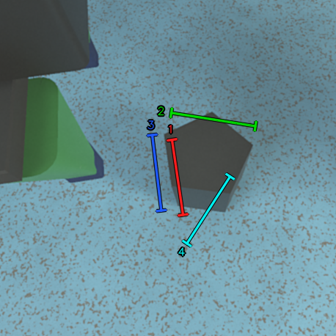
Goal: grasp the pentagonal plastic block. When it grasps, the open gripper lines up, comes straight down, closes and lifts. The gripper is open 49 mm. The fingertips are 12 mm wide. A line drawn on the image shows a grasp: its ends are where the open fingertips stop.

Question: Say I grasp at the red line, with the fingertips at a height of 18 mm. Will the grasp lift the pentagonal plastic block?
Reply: Yes
